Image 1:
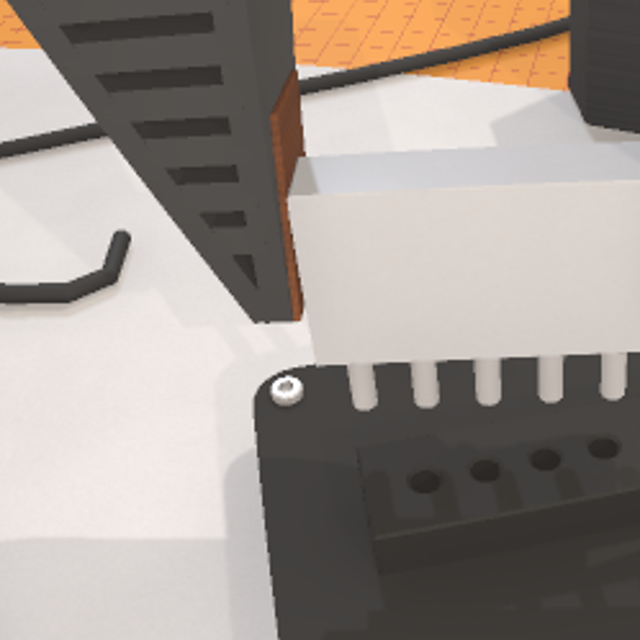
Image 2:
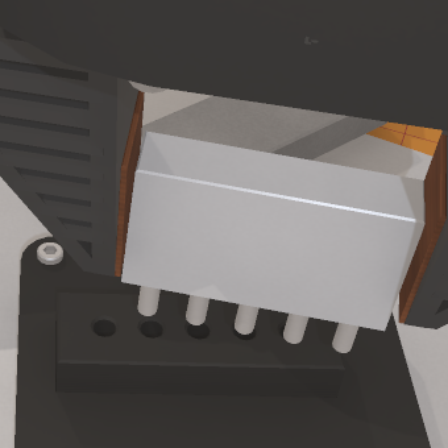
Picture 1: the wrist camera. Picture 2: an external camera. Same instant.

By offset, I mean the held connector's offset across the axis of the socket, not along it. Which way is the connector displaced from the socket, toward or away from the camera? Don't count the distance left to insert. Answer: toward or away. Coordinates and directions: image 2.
toward
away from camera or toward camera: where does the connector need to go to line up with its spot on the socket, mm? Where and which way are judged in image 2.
away from camera, 4.2 mm
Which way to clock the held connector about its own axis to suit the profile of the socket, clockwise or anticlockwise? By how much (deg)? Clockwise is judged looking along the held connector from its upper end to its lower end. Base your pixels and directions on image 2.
Anticlockwise, 12 degrees
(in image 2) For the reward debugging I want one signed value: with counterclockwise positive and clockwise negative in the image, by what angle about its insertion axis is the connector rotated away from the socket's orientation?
-12°
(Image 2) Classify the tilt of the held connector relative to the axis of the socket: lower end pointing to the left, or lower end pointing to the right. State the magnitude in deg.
Left, 1 degree
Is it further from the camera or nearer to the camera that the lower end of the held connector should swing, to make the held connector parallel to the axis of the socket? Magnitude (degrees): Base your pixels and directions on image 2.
Nearer, 3 degrees
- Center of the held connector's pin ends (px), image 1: (488, 397)
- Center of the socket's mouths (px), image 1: (545, 457)
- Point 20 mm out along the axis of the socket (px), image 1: (547, 344)
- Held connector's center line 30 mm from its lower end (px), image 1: (477, 198)
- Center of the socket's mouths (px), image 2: (198, 328)
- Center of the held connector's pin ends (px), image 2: (243, 326)
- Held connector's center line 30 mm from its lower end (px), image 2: (276, 195)
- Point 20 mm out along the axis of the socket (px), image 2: (213, 243)
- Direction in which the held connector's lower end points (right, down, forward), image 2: [-0.08, 0.71, 0.70]
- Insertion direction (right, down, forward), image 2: [-0.07, 0.75, 0.66]
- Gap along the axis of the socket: 7.0 mm
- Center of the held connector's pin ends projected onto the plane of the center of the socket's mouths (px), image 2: (237, 355)
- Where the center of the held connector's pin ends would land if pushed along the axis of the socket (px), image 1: (490, 434)
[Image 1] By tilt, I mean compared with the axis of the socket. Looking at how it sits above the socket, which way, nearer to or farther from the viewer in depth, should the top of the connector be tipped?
Toward the viewer
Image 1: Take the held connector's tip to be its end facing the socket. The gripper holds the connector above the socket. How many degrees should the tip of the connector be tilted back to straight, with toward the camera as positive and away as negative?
-3°
